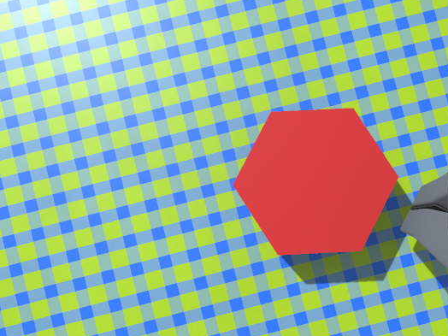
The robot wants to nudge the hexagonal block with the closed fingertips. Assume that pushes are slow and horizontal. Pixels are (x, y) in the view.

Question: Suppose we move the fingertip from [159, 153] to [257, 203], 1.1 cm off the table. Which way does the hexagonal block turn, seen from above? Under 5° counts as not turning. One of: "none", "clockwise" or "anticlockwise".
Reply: anticlockwise
